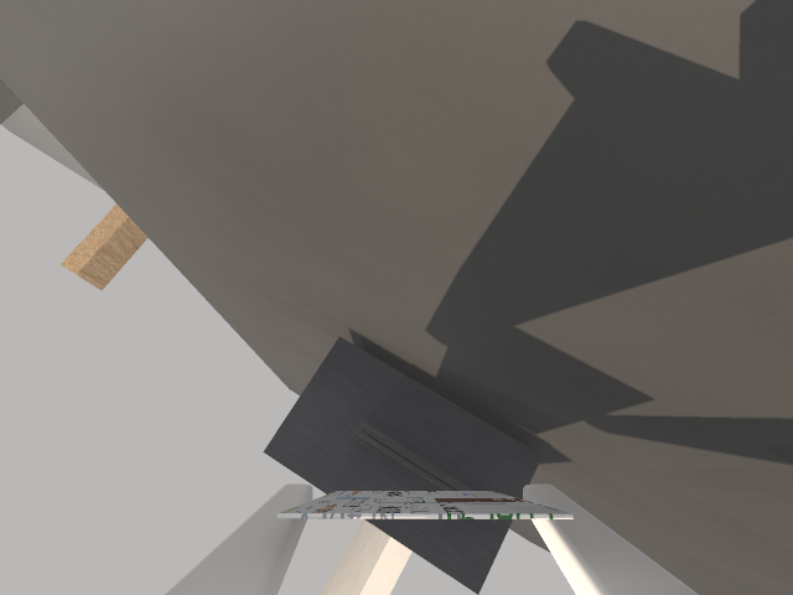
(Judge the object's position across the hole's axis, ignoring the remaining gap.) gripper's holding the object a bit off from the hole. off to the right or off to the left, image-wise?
to the left
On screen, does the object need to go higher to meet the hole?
Yes
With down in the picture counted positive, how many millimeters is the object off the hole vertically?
7.5 mm
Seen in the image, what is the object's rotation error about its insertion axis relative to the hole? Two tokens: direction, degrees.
anticlockwise 31
